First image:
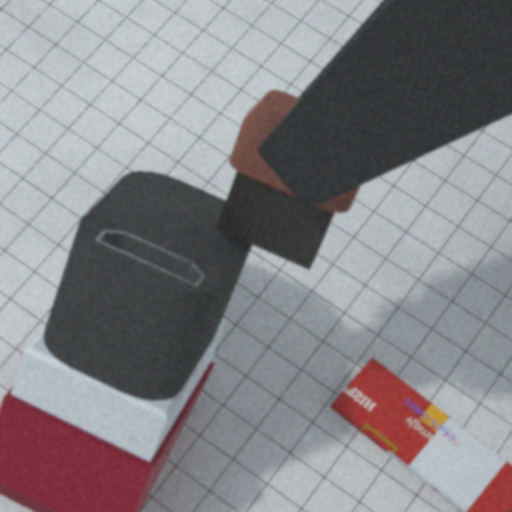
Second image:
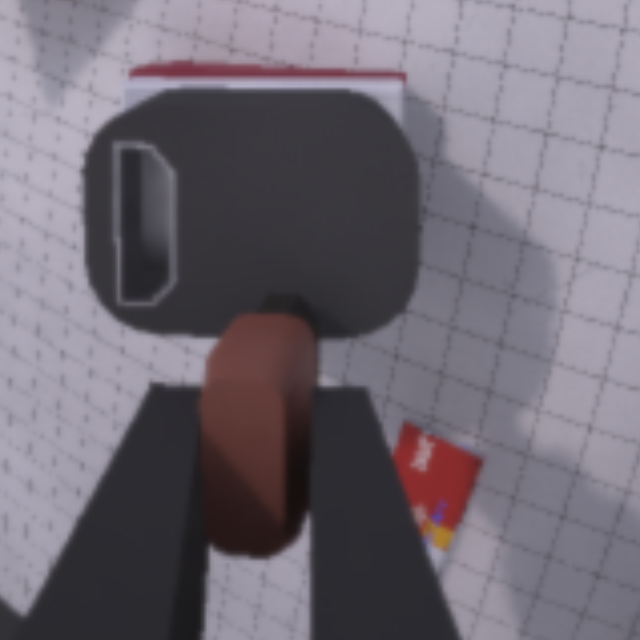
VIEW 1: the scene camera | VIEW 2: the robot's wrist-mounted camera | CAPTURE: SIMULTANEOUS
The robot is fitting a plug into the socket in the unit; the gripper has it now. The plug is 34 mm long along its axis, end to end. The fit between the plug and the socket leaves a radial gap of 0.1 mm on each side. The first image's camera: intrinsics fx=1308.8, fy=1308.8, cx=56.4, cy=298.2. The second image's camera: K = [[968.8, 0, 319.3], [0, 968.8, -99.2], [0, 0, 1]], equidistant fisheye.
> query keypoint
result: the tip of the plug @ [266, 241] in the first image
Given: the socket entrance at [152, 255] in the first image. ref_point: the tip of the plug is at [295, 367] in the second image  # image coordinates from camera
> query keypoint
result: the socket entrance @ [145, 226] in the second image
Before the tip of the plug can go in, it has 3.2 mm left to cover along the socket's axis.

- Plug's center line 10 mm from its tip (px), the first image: [280, 207]
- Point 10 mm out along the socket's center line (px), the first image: [166, 216]
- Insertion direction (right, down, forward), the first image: [-0.26, 0.80, 0.53]
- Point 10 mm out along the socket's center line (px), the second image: [132, 242]
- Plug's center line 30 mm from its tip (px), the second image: [251, 456]
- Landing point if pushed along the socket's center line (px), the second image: [296, 359]
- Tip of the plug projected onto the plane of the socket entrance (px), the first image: [261, 253]
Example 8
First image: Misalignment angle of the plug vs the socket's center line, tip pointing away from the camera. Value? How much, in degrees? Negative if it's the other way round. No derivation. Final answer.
8.3
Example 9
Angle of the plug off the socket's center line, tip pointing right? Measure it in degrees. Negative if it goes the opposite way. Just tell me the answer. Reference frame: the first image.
1.3
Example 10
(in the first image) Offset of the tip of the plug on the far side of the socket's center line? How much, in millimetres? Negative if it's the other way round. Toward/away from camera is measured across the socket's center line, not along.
19.2
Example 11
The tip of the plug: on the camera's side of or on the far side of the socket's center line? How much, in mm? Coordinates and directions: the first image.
Far side, 19.2 mm
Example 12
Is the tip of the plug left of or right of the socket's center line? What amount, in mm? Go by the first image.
Right, 22.5 mm
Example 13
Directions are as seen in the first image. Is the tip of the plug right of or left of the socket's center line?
Right
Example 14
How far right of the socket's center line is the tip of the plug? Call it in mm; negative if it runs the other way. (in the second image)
26.9
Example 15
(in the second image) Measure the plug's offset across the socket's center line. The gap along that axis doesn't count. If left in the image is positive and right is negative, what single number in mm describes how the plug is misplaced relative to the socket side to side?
-26.9 mm
